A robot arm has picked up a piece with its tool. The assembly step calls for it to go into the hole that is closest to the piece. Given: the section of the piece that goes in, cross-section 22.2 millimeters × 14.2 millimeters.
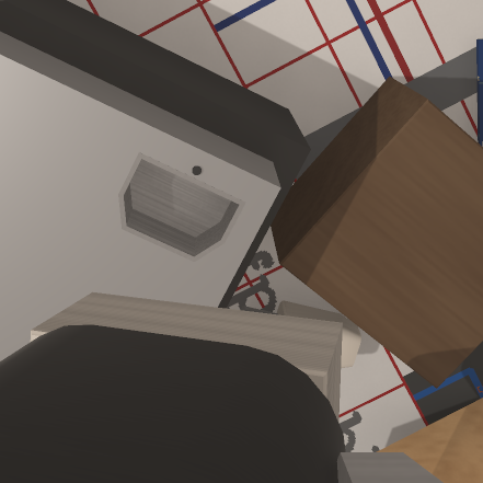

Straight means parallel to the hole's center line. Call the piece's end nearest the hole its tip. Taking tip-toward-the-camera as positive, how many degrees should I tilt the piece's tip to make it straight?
9 degrees
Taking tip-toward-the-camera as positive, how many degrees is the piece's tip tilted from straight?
-9 degrees
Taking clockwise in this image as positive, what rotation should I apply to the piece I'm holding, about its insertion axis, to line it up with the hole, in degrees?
+26°
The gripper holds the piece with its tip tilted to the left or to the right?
The tip is tilted to the right.
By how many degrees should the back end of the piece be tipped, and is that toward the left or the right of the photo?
18°, toward the right.
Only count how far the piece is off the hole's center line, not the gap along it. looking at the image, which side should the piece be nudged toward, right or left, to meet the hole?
left
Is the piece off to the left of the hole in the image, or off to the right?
It's off to the right.
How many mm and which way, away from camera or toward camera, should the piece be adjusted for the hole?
15.5 mm away from the camera.
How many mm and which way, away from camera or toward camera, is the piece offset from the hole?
15.5 mm toward the camera.
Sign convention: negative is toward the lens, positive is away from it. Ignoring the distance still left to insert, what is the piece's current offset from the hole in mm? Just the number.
-15.5
